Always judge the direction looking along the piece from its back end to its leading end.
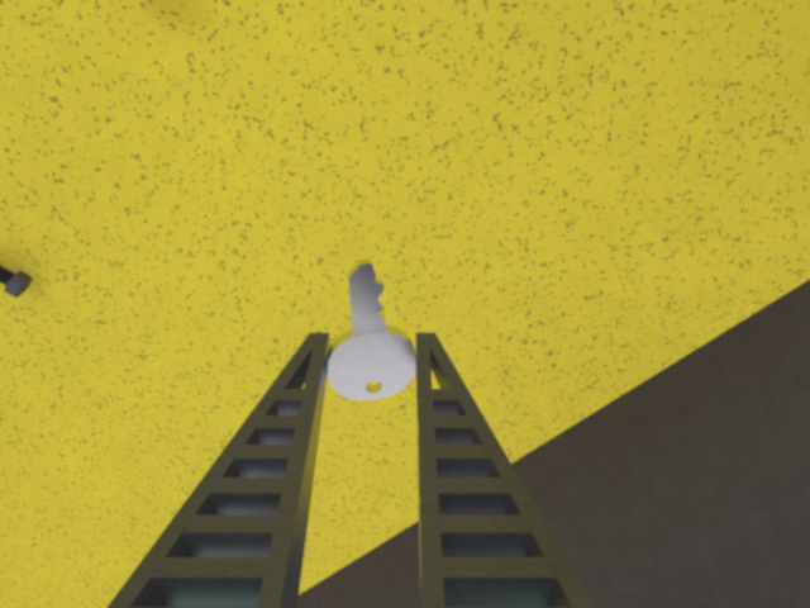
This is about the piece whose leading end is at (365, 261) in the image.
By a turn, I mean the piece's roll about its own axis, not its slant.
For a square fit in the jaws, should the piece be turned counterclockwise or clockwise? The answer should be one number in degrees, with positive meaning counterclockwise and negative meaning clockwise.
11
